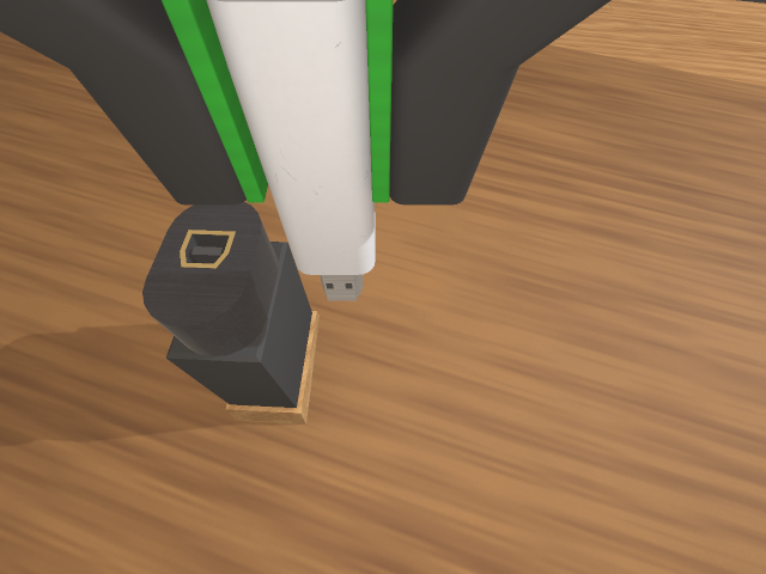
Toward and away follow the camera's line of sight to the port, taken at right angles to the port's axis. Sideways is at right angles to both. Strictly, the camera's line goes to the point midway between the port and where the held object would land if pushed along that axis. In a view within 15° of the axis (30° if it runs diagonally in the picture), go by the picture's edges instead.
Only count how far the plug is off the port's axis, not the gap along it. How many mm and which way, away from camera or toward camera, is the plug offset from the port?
23.1 mm toward the camera.
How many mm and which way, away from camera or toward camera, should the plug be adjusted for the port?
23.1 mm away from the camera.
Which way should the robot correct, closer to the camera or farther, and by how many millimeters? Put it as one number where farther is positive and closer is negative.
+23.1 mm
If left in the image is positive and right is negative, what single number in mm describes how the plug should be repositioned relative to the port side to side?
+22.6 mm
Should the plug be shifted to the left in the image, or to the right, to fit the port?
It should be shifted to the left.
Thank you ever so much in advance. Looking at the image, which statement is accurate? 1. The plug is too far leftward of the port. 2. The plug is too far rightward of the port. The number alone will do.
2
